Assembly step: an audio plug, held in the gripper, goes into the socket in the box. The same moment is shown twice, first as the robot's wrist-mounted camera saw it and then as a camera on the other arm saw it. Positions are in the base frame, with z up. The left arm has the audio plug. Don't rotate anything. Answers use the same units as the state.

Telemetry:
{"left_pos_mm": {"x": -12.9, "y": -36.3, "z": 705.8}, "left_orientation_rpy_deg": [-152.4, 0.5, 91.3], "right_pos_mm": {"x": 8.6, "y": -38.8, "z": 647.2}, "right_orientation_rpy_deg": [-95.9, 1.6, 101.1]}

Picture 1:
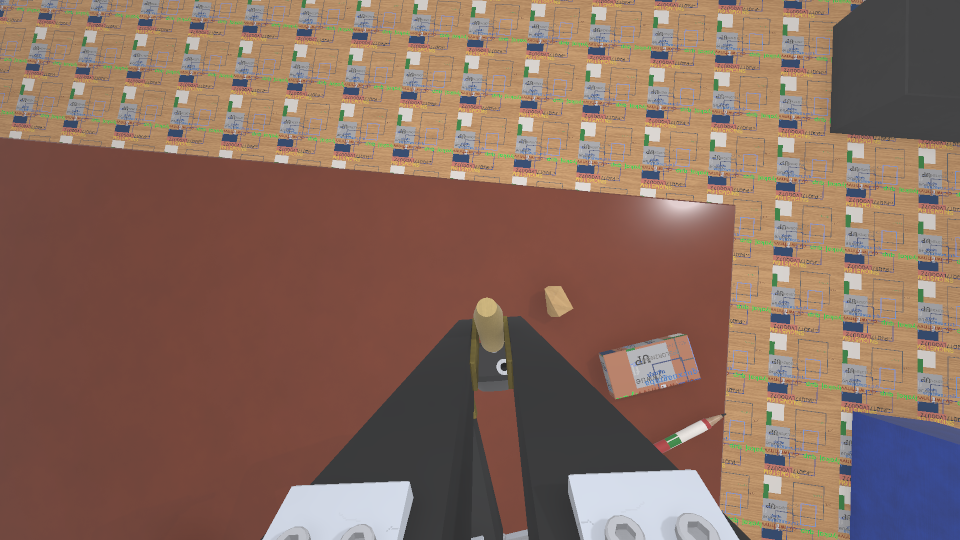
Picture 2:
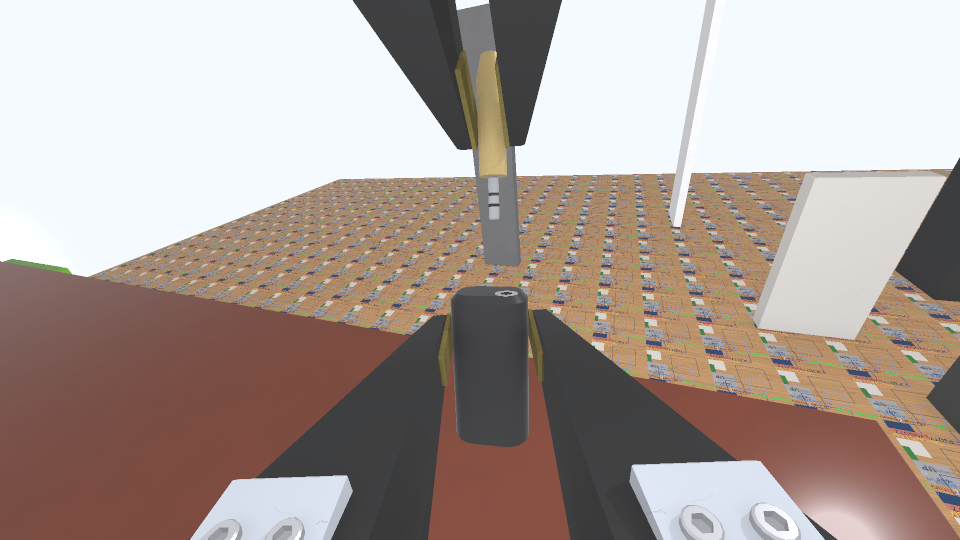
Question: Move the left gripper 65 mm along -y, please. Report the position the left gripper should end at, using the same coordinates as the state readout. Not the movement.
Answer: {"x": -12.9, "y": -101.3, "z": 705.8}
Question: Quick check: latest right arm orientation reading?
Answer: [-95.9, 1.6, 101.1]
